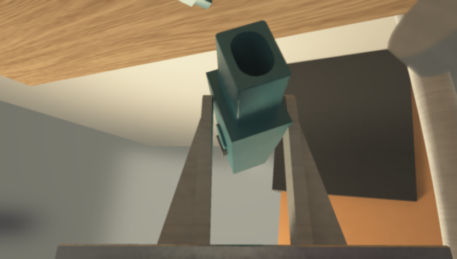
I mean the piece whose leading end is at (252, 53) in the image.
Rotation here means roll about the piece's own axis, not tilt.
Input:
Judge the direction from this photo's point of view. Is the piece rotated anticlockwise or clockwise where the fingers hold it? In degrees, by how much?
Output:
20° anticlockwise
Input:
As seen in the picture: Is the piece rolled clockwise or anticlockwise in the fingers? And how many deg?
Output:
20° anticlockwise
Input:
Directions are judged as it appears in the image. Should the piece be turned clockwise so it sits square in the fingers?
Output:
yes
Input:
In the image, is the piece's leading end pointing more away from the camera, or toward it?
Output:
toward
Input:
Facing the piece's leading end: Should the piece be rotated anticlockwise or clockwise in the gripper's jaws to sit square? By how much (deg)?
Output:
20° clockwise
